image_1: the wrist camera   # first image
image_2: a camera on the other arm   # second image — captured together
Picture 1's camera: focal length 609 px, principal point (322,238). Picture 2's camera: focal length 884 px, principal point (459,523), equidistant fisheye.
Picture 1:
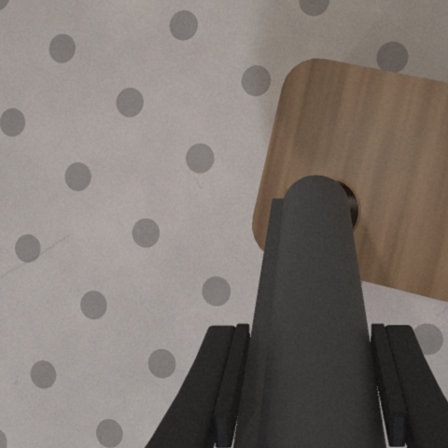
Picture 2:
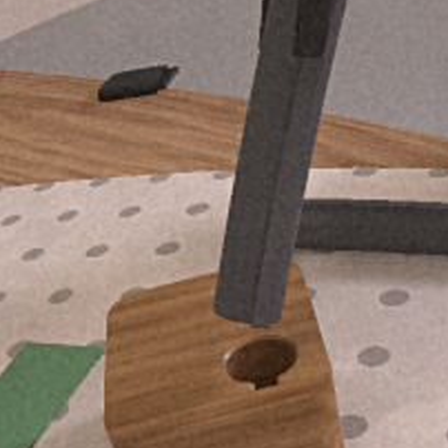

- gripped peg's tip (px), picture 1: (315,205)
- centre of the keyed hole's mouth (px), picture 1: (325,210)
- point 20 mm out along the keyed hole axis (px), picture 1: (313,208)
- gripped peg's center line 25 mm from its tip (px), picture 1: (316,245)
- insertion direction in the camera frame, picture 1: [0.17, -0.02, 0.99]
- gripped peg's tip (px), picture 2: (246,314)
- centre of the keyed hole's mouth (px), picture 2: (260,358)
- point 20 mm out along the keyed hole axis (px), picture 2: (246,295)
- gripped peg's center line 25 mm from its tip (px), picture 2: (263,219)
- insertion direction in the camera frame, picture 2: [0.04, 0.67, 0.74]
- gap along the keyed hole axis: 14.8 mm
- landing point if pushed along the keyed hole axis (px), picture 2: (257,359)
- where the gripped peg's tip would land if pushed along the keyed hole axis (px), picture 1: (324,207)

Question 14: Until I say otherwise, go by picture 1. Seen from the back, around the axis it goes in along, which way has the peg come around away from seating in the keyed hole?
Counterclockwise

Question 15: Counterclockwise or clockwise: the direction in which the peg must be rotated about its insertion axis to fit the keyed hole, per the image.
clockwise

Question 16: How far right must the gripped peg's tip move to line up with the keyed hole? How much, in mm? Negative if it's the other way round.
0.3

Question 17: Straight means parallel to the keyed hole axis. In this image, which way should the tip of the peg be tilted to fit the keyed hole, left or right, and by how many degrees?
Right, 10 degrees

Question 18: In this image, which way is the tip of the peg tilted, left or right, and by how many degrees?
Left, 10 degrees

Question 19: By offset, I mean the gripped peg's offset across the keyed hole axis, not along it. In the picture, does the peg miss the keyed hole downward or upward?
It misses upward in the picture.

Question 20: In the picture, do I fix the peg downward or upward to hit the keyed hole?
Fix it downward in the picture.

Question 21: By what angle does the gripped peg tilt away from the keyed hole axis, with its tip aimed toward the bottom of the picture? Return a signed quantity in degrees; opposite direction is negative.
-24

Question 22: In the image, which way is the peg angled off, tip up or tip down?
Tip up

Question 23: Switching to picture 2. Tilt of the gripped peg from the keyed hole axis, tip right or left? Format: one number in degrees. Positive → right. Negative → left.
-21

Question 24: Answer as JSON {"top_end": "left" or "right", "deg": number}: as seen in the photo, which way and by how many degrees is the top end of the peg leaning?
{"top_end": "right", "deg": 21}

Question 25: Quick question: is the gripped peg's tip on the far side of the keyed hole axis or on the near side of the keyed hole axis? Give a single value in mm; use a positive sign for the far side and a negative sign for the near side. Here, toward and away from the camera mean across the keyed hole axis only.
-0.5
